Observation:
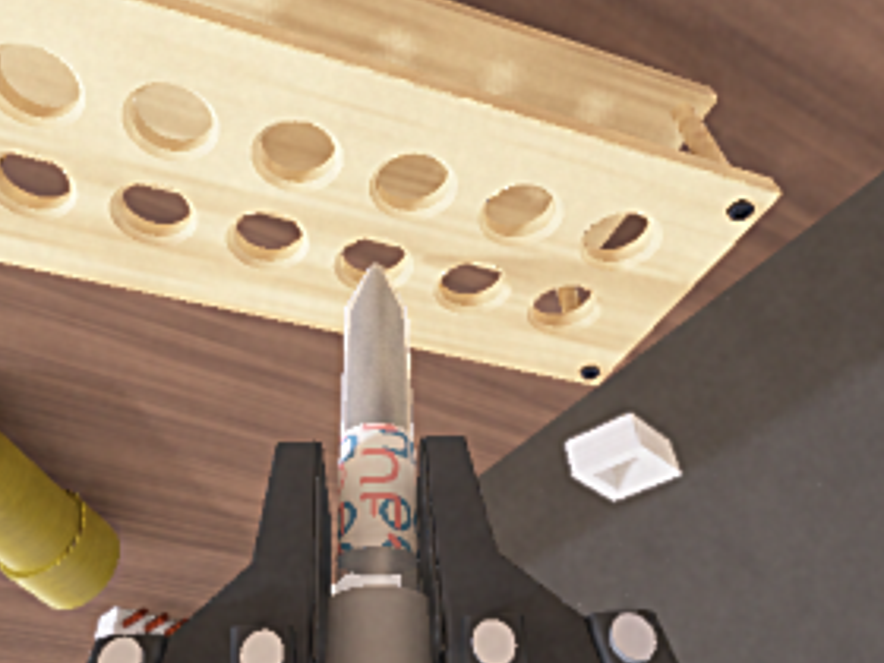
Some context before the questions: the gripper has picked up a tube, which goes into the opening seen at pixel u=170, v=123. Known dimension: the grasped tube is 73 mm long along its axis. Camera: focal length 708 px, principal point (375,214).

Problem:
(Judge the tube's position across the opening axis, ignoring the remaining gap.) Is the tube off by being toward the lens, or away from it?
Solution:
Away from the lens, 24 mm.
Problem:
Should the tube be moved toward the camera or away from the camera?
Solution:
toward the camera
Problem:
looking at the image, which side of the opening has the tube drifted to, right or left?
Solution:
right
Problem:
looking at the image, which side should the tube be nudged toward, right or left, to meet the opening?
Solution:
left
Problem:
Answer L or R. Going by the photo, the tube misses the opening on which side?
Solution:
R
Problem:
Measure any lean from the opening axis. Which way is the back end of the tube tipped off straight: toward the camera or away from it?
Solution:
The back end is tipped away from the camera.
